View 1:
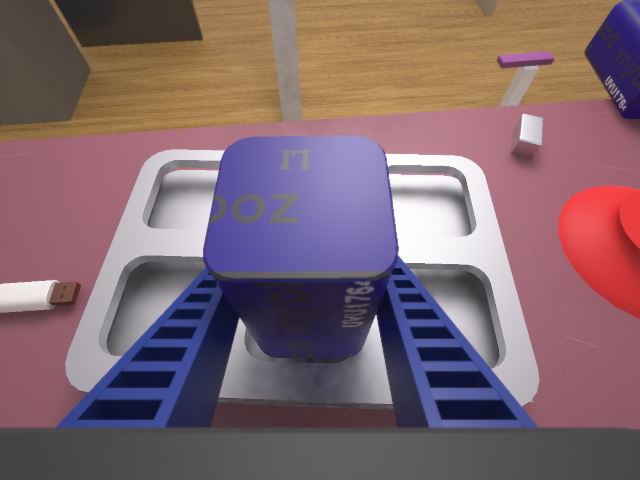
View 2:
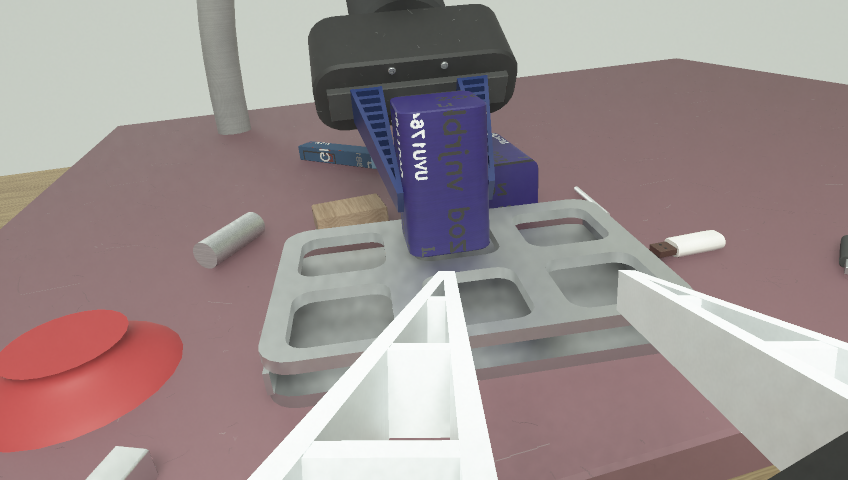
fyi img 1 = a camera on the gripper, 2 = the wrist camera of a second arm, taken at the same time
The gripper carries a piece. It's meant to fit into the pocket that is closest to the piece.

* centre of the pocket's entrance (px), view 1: (302, 307)
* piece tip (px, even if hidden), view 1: (312, 305)
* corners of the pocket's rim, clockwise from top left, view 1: (256, 258), (354, 261), (356, 364), (241, 360)
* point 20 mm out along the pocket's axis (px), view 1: (299, 291)
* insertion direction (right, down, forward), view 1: [0.01, 0.51, 0.86]
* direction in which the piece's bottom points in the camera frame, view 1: [0.01, 0.51, 0.86]
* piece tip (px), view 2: (444, 237)
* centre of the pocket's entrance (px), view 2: (452, 239)
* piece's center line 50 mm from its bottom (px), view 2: (439, 159)
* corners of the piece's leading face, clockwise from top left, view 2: (402, 227), (472, 217), (491, 248), (412, 259)
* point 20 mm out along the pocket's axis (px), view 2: (450, 209)
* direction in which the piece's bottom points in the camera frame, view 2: [0.06, 0.90, 0.42]
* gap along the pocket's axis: 2 mm
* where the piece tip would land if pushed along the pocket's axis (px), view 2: (444, 240)
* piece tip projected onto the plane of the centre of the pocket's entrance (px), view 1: (312, 307)
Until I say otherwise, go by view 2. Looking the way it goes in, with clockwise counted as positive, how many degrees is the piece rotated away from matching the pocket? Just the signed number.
-2
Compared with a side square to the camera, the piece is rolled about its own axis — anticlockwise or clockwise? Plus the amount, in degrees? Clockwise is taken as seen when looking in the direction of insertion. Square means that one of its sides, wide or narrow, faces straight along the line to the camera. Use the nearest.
anticlockwise, 10°
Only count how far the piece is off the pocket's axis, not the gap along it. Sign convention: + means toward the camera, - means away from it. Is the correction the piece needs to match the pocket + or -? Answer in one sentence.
The correction is -.
